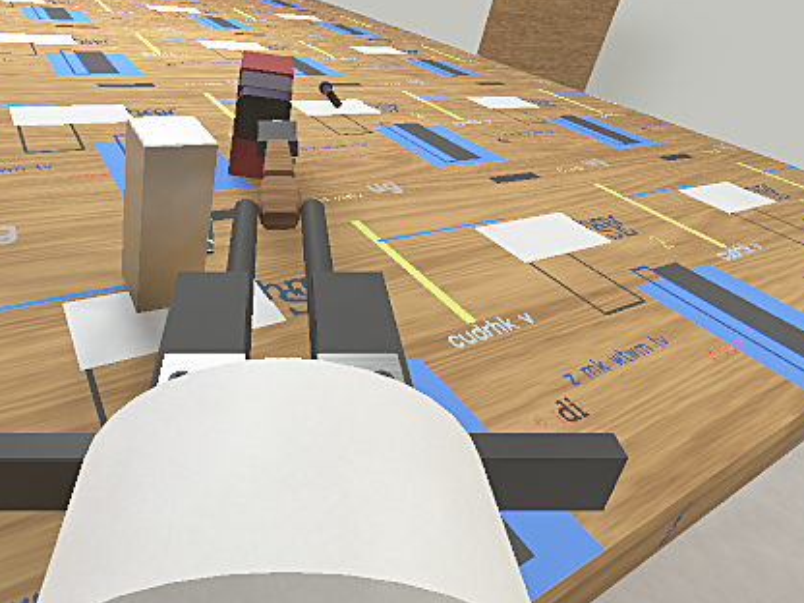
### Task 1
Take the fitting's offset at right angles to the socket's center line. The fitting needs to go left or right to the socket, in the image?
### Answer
Left

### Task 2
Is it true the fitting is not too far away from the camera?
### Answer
Yes
